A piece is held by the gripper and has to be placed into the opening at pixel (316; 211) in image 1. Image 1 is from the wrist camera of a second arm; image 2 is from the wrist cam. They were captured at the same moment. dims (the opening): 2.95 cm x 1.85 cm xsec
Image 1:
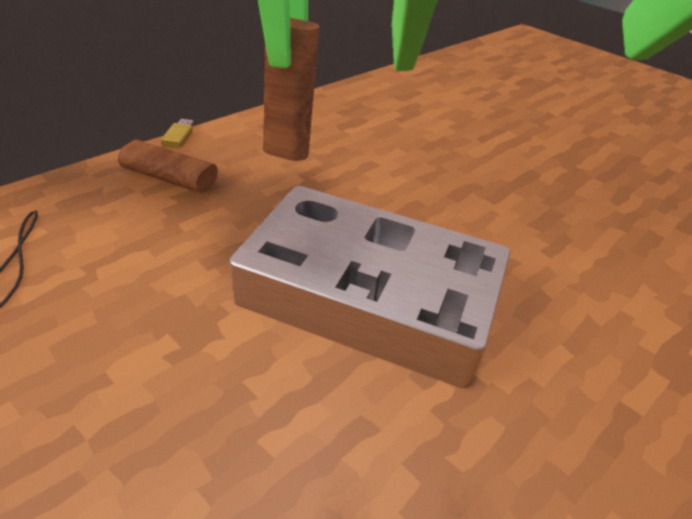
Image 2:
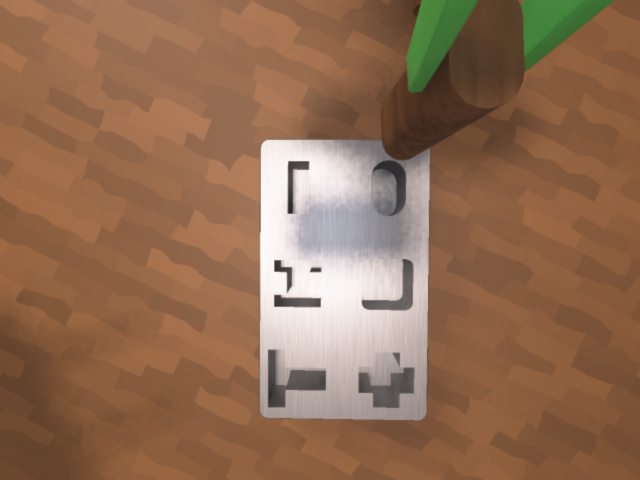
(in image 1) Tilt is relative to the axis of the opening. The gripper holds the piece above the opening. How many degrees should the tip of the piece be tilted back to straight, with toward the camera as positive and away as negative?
-3°

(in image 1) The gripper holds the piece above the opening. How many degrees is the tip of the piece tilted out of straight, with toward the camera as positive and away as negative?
+3°

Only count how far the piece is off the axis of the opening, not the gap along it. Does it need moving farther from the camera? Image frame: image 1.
No.

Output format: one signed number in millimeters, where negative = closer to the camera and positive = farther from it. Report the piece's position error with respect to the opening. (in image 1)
9.1

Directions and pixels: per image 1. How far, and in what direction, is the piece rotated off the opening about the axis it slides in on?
3 degrees counterclockwise

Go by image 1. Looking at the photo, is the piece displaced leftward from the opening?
Yes

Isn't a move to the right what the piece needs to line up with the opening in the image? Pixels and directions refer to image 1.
Yes

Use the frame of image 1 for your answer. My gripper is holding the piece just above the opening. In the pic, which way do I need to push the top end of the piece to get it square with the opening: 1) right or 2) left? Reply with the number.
2

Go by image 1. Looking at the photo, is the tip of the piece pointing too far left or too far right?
It's pointing too far left.
